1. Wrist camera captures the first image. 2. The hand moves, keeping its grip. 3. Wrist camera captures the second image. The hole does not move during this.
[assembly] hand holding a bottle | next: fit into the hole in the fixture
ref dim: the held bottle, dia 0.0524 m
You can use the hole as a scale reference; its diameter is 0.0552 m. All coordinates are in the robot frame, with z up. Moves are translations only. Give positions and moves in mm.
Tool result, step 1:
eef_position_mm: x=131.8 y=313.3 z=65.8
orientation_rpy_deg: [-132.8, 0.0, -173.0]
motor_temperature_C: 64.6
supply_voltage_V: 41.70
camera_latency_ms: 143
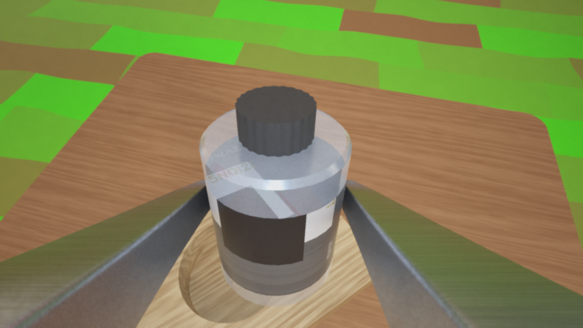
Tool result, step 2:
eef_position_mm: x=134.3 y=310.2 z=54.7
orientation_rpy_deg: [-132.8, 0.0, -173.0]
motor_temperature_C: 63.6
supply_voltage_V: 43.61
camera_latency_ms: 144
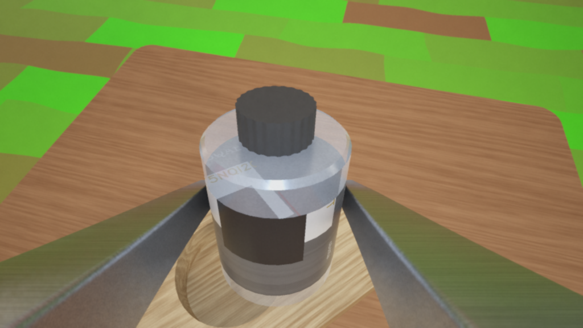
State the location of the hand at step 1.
x=131.8 y=313.3 z=65.8
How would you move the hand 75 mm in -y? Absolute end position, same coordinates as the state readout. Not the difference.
x=134.3 y=235.2 z=54.7
